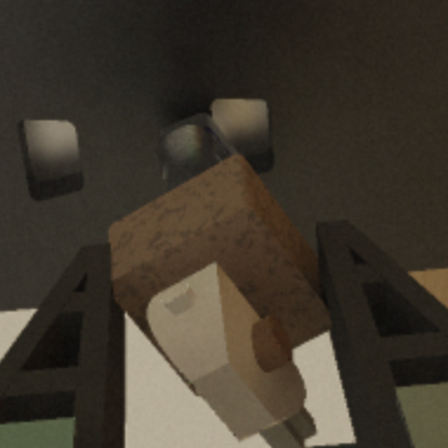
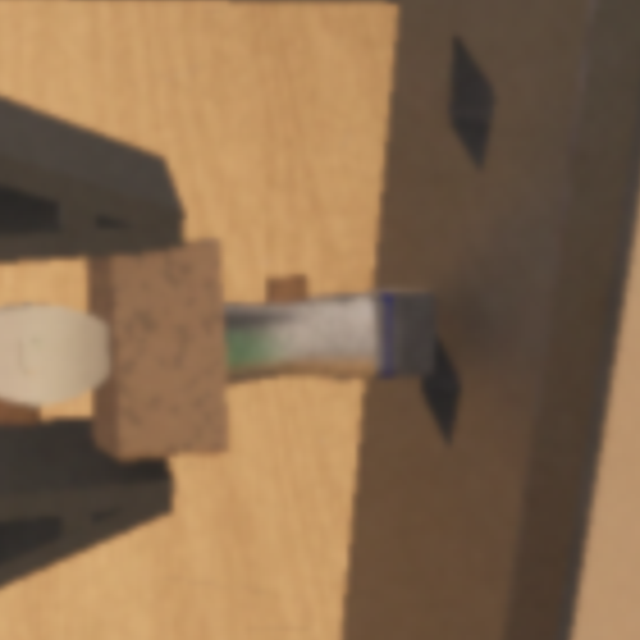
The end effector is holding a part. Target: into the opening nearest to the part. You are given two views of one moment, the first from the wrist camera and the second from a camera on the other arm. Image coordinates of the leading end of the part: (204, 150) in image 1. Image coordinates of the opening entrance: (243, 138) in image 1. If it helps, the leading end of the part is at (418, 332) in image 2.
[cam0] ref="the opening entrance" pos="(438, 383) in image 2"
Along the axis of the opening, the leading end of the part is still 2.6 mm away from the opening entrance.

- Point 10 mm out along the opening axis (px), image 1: (251, 180)
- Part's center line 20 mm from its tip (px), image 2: (207, 342)
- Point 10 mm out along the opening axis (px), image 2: (335, 388)
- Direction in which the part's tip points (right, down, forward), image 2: [0.99, -0.06, 0.13]
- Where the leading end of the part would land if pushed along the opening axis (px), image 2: (446, 330)
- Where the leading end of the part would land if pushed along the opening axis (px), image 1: (203, 140)

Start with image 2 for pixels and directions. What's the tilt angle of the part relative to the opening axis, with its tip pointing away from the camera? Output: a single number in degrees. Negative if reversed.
0

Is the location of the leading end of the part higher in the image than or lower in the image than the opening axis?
Higher

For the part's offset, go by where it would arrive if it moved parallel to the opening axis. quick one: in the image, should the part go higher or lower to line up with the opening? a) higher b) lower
b

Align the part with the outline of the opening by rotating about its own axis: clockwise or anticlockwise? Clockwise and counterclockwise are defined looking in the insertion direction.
Clockwise

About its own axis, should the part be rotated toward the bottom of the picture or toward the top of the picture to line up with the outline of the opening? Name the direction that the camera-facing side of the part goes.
Down

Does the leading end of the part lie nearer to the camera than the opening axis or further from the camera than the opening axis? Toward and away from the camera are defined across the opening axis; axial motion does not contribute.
Nearer

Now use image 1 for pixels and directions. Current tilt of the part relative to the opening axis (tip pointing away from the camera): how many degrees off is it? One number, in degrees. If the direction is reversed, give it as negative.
0

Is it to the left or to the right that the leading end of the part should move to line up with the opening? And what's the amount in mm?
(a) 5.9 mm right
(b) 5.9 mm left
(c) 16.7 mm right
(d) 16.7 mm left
a

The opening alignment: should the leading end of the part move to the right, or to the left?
Right
